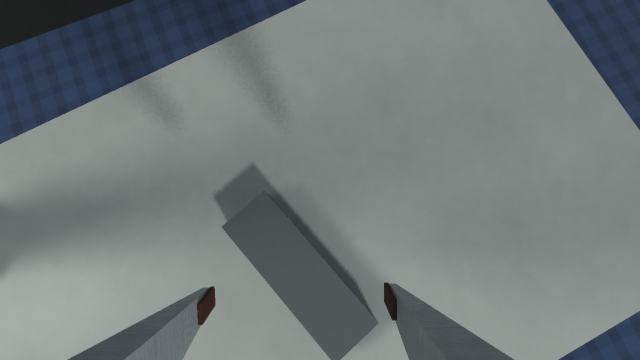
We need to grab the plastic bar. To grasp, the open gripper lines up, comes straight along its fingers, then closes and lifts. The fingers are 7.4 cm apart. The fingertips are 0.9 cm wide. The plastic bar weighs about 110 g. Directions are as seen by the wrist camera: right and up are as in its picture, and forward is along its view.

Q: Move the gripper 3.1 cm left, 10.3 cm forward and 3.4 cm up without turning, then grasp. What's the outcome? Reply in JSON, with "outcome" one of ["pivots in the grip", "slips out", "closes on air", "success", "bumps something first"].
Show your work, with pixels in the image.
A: Open fingertips: [216, 202] and [316, 200]
Their height above the table: 1.8 cm
Way in: clear.
The fingers overlap it by 0.9 cm from their tips.
They meet a corner or a slope.
That's too steep for friction to hold.
Answer: {"outcome": "slips out"}

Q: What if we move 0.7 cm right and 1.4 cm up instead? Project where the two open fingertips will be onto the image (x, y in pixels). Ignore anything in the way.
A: [231, 262] and [399, 258]

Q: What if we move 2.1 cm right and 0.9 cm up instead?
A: [264, 274] and [432, 270]

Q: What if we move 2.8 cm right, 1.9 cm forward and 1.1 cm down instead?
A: [284, 304] and [433, 300]

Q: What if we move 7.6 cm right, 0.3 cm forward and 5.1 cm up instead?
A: [385, 179] and [550, 175]

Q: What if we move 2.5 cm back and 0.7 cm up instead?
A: [194, 298] and [396, 294]

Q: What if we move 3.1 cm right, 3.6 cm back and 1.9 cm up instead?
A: [275, 276] and [497, 271]

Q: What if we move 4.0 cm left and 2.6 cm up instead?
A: [123, 236] and [292, 233]

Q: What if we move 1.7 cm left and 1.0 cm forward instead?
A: [186, 288] and [343, 284]
